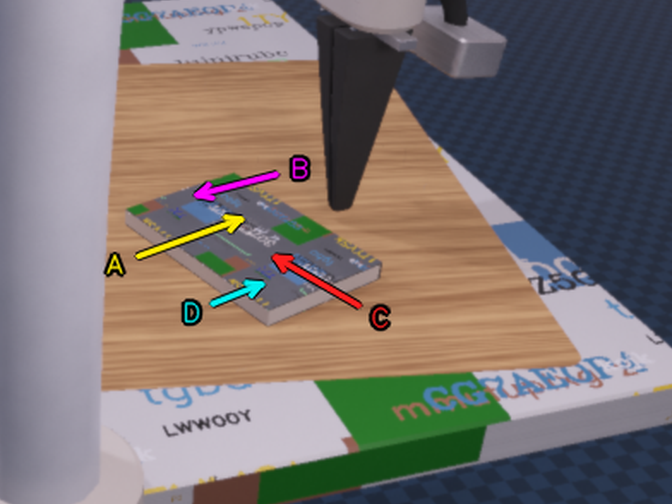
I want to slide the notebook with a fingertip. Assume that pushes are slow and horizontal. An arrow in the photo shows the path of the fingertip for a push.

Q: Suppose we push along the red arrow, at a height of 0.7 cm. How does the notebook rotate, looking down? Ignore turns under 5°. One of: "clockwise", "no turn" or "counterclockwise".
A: no turn
